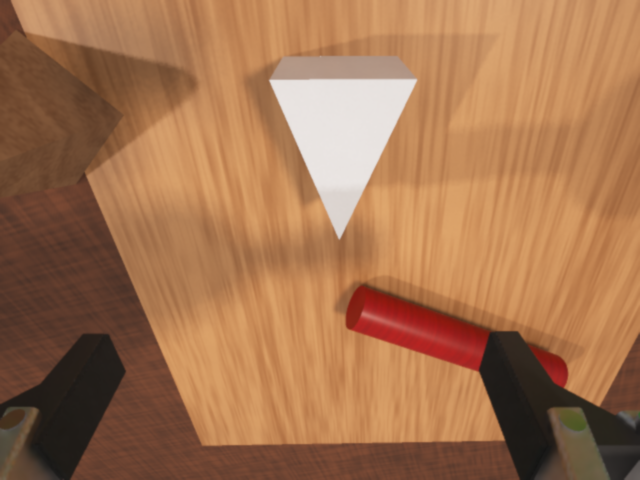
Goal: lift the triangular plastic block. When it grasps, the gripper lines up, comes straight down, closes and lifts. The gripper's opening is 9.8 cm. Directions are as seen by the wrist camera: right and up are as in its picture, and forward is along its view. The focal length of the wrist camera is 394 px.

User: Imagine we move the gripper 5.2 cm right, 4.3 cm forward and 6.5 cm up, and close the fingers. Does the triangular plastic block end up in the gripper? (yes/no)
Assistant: no

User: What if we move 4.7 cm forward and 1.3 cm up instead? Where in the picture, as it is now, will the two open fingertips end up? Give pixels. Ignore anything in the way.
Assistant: [179, 284] and [432, 281]

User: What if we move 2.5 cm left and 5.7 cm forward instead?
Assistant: [129, 313] and [365, 311]
